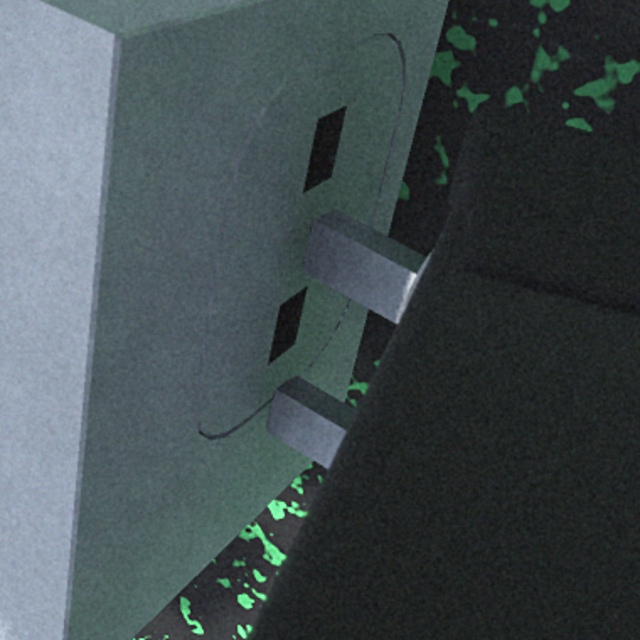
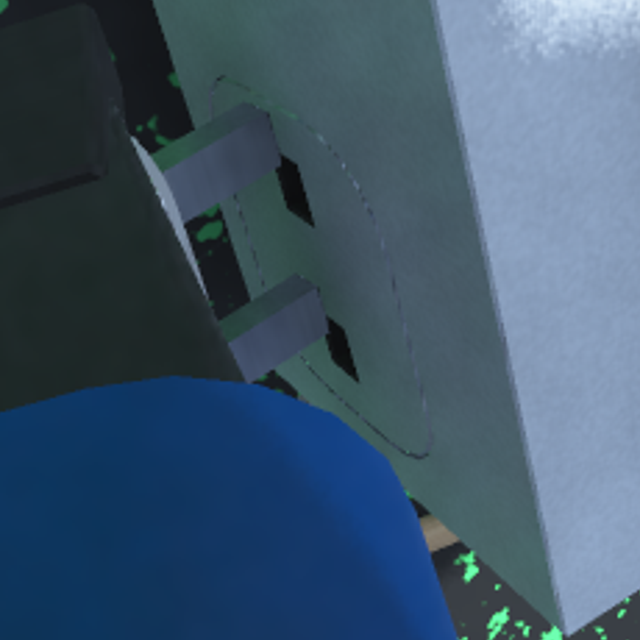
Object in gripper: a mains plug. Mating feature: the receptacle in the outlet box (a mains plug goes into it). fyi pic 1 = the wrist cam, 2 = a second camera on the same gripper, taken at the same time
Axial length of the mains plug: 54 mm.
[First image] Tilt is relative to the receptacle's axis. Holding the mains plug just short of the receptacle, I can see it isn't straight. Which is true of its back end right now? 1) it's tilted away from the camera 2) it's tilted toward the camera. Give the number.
2
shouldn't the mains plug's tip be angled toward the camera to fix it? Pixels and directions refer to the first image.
yes
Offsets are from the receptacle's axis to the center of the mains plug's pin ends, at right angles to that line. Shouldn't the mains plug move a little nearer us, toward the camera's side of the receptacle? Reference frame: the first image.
Yes
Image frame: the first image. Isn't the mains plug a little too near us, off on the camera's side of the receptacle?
No
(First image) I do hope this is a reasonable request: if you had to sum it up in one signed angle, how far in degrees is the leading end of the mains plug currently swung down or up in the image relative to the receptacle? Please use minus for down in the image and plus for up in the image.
+3.0°
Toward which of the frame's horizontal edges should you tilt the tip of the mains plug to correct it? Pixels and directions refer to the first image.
Toward the bottom edge
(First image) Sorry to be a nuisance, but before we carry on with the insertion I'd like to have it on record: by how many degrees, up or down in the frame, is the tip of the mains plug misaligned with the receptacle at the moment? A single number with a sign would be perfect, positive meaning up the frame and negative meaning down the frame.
+3.0°
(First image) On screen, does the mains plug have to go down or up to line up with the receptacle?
Up
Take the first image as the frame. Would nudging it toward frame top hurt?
No
